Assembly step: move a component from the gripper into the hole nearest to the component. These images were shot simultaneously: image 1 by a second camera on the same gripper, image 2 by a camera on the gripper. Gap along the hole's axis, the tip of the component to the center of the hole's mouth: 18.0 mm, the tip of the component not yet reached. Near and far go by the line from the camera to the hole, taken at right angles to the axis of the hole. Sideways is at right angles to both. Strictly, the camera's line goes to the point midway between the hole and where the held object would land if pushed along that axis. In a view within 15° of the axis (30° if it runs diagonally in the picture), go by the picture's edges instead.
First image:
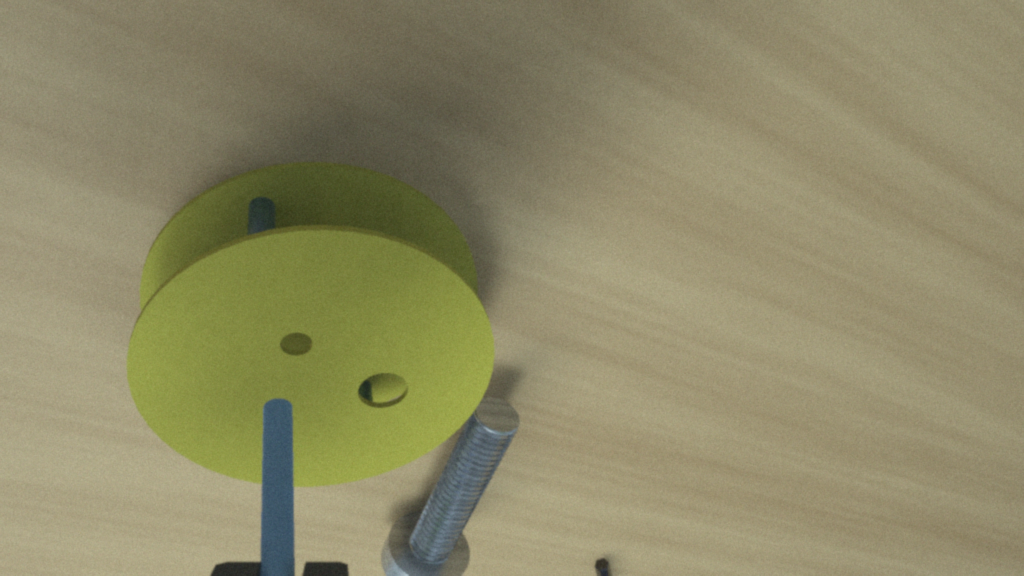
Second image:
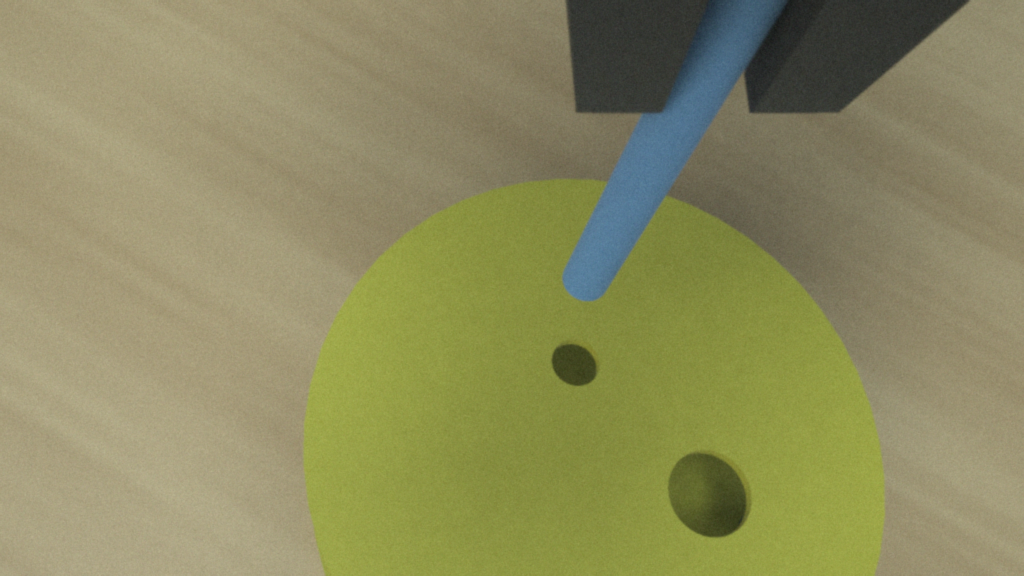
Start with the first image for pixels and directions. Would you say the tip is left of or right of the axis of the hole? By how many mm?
Left, 3.3 mm

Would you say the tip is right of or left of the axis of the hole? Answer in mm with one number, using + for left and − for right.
3.3

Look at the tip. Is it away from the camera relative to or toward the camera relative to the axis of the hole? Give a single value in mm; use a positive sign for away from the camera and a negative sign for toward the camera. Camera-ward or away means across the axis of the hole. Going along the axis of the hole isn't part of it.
-2.1

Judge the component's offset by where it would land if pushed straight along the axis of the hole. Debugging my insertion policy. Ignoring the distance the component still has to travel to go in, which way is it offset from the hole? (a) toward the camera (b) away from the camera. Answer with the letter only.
a
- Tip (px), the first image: [277, 408]
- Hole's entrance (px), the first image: [296, 344]
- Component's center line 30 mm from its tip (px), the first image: [277, 560]
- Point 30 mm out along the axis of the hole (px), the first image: [299, 470]
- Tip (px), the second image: [585, 279]
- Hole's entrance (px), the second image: [575, 362]
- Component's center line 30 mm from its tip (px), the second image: [681, 108]
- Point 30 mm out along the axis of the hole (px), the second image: [650, 250]
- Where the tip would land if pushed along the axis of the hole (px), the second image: [550, 342]
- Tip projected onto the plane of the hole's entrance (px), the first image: [278, 336]
